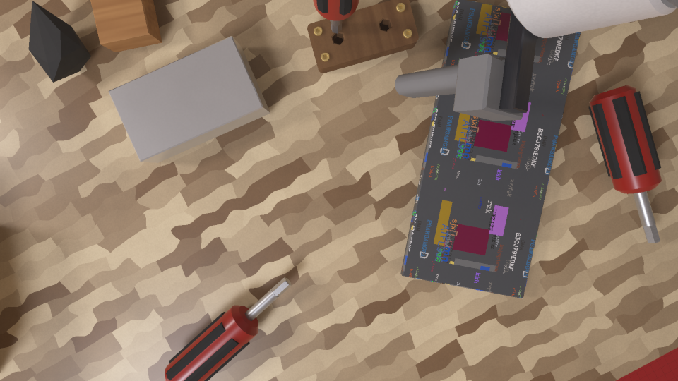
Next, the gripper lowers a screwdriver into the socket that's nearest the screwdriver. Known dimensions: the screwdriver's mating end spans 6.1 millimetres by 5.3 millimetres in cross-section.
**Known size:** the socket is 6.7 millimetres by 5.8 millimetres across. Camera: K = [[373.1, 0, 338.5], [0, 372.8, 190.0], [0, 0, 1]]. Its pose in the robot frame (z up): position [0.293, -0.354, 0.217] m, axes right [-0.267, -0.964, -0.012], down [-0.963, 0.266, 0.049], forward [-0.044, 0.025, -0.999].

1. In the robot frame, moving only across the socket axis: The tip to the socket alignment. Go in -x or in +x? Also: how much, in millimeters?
-x, 5 mm
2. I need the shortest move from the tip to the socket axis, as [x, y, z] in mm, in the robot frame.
[-4.6, 0.1, 0.0]
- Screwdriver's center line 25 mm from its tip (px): (336, 6)
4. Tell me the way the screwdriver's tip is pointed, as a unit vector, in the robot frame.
[-0.03, 0.02, -1.00]
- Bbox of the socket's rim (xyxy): [332, 32, 344, 43]
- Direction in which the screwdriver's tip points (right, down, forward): [0.00, -0.02, 1.00]
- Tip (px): (336, 28)
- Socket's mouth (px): (338, 38)
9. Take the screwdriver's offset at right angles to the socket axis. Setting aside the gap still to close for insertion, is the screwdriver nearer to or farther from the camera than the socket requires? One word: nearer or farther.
farther
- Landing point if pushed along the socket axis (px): (336, 29)
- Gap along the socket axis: 2 mm
